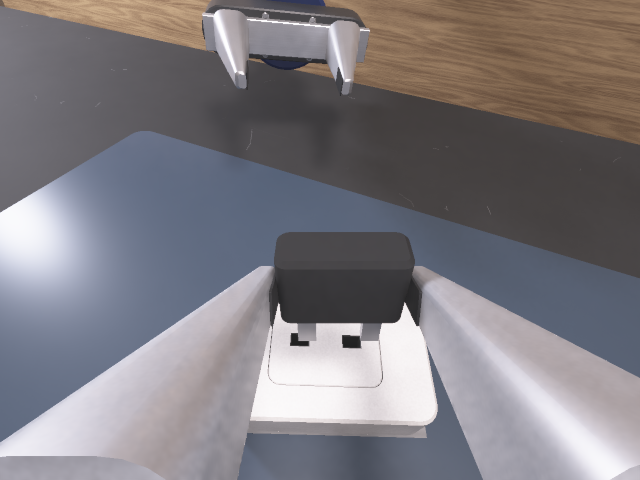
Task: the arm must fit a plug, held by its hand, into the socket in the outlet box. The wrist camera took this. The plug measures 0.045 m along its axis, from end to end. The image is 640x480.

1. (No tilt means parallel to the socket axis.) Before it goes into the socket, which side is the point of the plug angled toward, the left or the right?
It's angled toward the right.
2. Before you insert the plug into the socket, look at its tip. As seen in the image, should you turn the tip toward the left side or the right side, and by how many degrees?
The left side, 6 degrees
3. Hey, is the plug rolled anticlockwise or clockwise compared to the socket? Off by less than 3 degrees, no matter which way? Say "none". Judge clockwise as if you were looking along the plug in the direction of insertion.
none
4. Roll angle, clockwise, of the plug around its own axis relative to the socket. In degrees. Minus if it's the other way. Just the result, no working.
0
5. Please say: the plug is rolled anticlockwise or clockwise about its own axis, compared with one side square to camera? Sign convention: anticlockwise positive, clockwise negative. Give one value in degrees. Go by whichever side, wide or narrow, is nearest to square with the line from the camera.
+5
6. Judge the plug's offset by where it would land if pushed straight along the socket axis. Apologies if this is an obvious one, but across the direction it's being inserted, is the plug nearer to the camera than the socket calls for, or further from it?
nearer
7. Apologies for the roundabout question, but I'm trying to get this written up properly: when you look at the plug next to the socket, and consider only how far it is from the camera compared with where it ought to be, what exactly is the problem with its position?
It's too close to the camera
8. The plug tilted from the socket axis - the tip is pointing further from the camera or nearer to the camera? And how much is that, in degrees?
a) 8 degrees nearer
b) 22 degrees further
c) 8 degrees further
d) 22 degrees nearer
a
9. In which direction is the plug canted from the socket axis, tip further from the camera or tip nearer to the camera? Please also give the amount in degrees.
Nearer, 8 degrees
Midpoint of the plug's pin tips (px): [338, 336]
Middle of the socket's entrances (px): [325, 340]
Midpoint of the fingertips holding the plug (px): [341, 279]
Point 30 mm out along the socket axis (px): [333, 307]
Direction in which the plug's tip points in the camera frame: [0.00, 0.74, 0.67]
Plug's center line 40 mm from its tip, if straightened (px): [354, 277]
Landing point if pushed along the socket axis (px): [331, 359]
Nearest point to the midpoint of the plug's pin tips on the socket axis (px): [331, 316]
